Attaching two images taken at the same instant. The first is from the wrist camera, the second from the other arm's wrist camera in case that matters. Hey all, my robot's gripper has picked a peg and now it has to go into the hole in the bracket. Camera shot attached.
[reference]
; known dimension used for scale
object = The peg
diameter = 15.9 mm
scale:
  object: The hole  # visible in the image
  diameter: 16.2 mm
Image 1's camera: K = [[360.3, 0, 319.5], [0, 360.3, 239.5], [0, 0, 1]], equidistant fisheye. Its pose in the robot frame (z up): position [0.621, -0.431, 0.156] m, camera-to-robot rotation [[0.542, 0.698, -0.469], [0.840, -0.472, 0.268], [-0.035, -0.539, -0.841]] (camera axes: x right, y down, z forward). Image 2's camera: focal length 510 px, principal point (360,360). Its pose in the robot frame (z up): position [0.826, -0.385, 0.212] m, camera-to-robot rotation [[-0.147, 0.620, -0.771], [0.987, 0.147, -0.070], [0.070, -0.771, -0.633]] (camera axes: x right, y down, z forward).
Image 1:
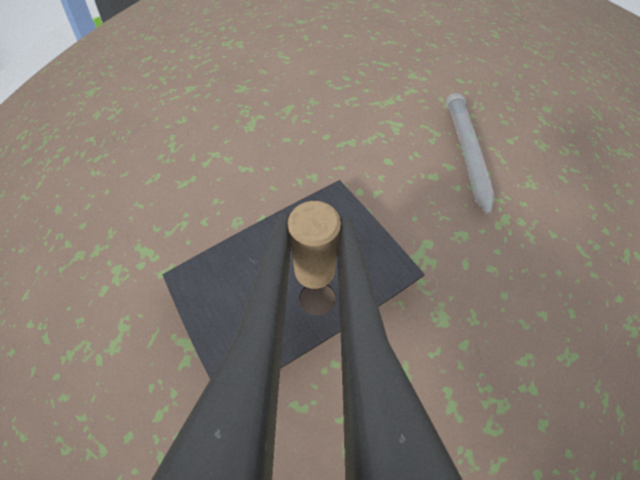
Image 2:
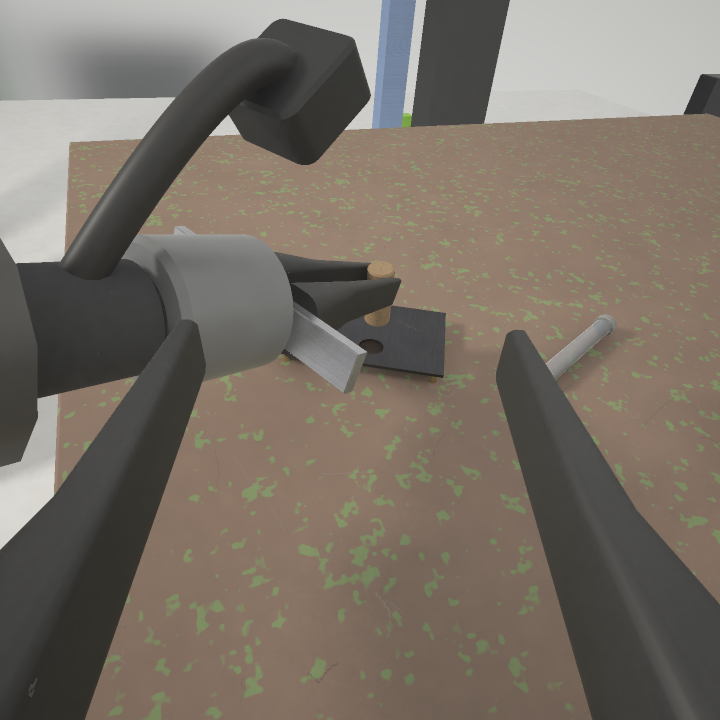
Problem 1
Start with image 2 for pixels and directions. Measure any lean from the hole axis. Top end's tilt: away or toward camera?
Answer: toward
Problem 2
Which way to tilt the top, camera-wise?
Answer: Away from the camera.
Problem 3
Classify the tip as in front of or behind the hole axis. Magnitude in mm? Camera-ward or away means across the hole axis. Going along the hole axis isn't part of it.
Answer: 2.8 mm behind
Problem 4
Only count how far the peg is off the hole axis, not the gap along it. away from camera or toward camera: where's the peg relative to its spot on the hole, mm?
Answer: away from camera, 2.8 mm
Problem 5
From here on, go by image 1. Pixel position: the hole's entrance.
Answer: (317,298)
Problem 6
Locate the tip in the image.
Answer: (314,270)
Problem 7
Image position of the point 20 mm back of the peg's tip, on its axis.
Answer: (314,248)
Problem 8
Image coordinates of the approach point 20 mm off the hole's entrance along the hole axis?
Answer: (315,277)
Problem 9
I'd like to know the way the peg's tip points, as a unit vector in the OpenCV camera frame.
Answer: [-0.01, 0.47, 0.89]
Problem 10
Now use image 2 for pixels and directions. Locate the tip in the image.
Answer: (376,319)
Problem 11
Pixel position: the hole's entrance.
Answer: (371,346)
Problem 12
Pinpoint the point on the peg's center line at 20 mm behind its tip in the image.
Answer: (379,293)
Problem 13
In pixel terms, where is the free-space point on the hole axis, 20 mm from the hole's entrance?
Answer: (373,321)
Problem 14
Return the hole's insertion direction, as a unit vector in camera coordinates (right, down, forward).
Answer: [-0.07, 0.77, 0.63]
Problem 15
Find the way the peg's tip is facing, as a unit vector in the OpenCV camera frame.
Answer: [-0.04, 0.71, 0.70]
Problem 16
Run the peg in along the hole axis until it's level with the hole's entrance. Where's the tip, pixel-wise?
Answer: (374,344)
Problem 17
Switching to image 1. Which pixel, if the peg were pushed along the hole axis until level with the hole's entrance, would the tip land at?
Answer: (316,291)
